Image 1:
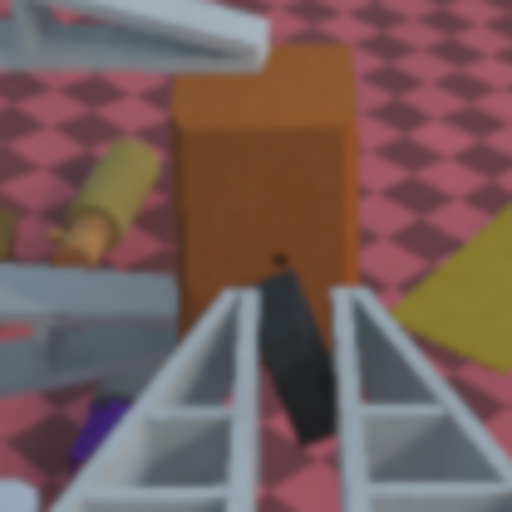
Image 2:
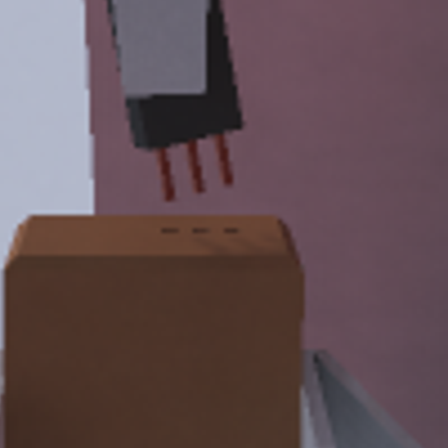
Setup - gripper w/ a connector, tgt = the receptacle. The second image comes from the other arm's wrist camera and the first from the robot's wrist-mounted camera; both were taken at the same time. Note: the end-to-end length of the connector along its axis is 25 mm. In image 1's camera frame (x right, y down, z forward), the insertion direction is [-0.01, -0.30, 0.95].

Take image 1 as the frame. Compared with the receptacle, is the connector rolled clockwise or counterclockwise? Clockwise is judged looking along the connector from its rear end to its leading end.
Counterclockwise
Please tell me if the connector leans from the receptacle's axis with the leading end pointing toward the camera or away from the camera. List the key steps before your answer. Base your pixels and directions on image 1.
Leading end at (292, 305)
20 mm back along its center line: (298, 369)
If it were straight, that would be at (293, 403)
The difference has a component of 32.7 px toward the camera
At about 9.0 px/mm, that's 32.7 / 9.0 = 3.6 mm
Its rear end leans asin(3.6 / 20) = 10° that way, so its leading end points away from the camera
So: Away
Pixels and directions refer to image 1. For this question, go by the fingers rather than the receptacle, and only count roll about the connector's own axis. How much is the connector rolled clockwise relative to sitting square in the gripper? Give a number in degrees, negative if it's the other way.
-21
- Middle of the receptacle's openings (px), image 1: (279, 290)
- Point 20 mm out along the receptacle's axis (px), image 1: (279, 384)
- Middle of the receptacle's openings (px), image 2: (201, 231)
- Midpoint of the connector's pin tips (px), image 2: (199, 192)
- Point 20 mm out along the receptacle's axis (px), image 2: (202, 51)
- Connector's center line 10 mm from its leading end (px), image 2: (182, 104)
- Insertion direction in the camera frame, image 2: [0.00, 0.99, 0.12]
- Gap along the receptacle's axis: 4.0 mm
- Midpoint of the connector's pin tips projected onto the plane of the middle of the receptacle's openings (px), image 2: (199, 228)
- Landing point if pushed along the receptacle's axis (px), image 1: (292, 288)
